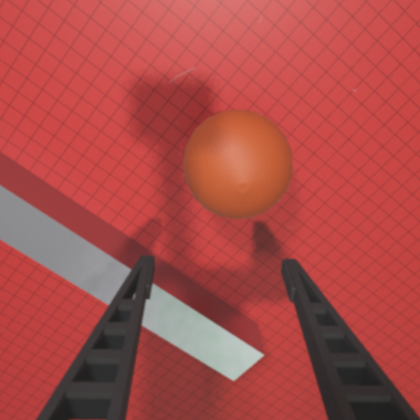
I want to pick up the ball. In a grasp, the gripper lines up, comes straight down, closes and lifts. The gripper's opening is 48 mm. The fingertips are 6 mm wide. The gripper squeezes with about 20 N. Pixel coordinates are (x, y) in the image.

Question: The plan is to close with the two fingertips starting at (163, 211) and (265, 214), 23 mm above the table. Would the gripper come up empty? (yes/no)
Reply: yes
